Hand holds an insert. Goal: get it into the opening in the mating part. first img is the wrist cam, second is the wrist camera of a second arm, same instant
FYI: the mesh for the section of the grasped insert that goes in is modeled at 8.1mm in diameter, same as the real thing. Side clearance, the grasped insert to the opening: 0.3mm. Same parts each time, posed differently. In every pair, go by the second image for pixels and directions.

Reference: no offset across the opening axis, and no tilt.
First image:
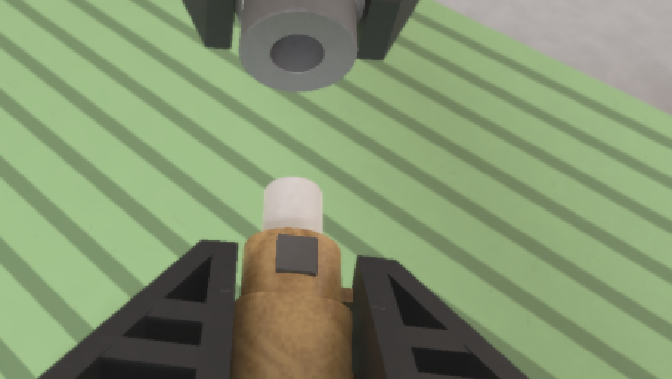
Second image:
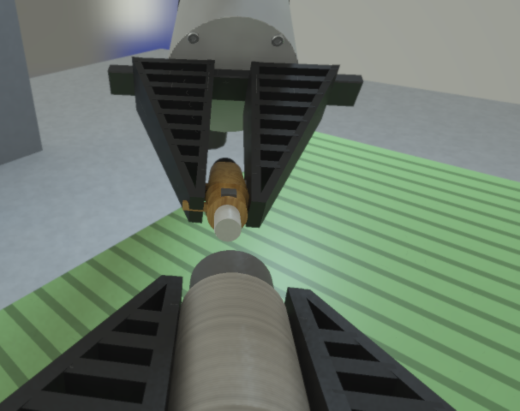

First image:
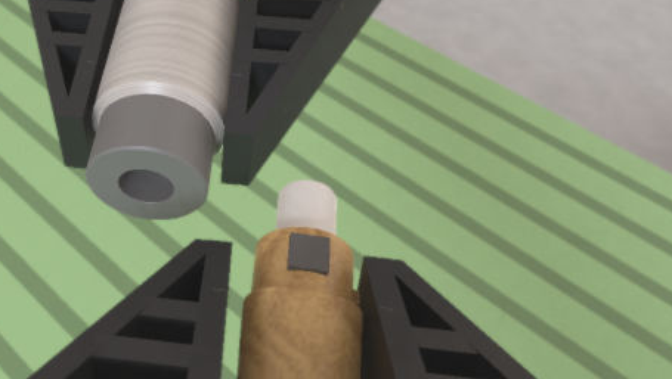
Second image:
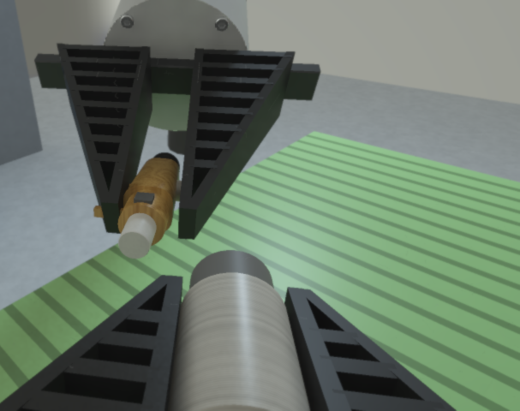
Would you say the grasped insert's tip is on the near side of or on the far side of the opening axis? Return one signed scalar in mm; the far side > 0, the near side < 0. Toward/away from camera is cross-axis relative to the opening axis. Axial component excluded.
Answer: -5
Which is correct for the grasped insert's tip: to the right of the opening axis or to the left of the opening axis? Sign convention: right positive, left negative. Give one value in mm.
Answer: -24
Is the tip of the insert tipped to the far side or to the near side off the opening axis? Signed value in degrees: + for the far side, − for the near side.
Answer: 2
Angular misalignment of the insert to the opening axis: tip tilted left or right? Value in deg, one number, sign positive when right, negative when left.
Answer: -2
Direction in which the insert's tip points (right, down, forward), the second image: [-0.17, 0.45, -0.88]

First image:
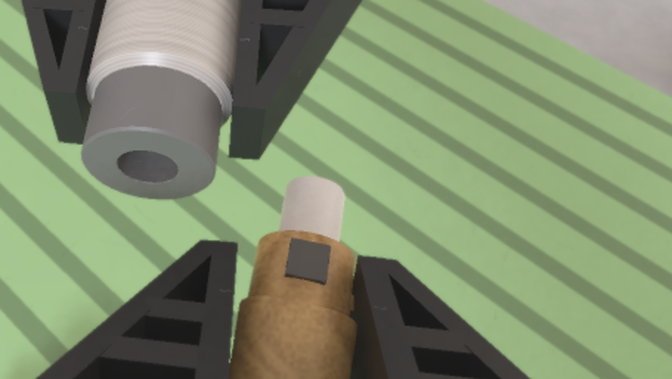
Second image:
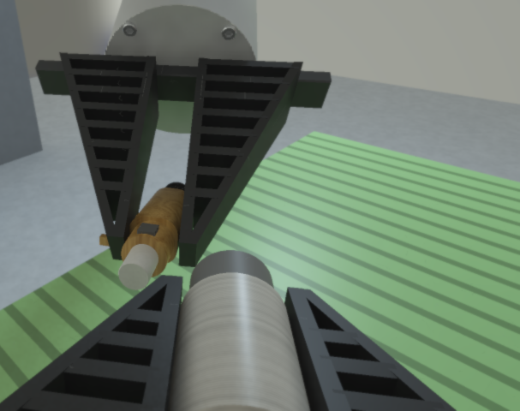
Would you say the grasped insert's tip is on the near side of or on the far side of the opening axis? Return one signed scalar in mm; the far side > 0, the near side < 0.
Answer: 3
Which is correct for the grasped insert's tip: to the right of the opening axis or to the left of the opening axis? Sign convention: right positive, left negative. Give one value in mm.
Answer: -24
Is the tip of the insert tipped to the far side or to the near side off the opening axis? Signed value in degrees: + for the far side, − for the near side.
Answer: 0
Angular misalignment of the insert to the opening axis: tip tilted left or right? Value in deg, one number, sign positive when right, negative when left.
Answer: -7
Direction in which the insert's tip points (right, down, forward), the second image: [-0.25, 0.40, -0.88]
